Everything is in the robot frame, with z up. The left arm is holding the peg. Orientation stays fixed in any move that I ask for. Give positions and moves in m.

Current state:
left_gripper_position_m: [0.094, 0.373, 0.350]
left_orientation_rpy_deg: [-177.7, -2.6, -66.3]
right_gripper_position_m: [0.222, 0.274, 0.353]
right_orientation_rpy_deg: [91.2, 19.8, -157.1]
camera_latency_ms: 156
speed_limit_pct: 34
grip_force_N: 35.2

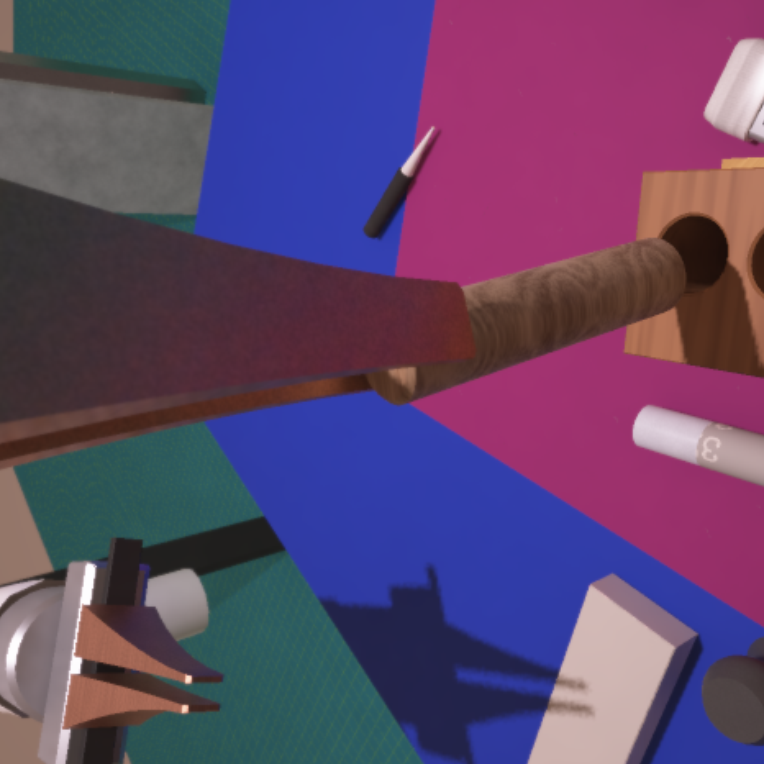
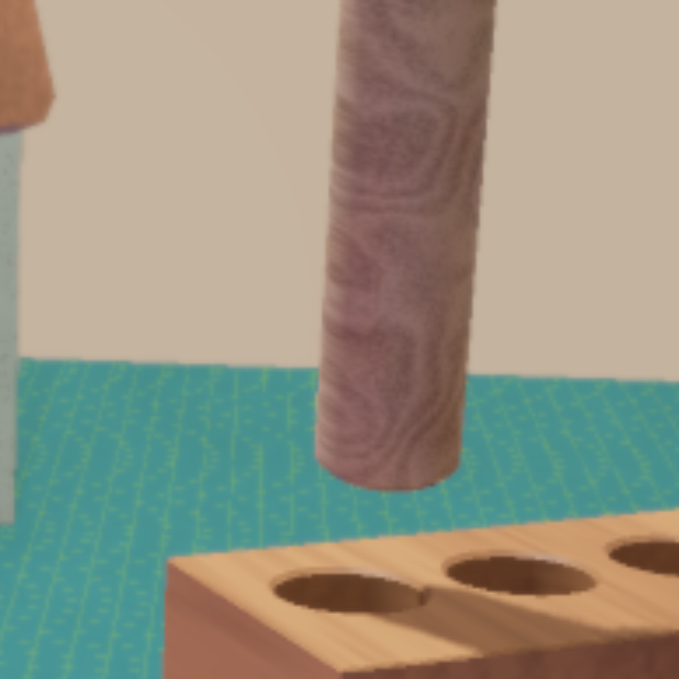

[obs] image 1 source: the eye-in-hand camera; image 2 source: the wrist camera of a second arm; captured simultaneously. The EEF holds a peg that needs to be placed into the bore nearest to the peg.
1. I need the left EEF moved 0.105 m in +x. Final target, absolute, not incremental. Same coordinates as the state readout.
[0.199, 0.373, 0.350]
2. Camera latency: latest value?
156 ms
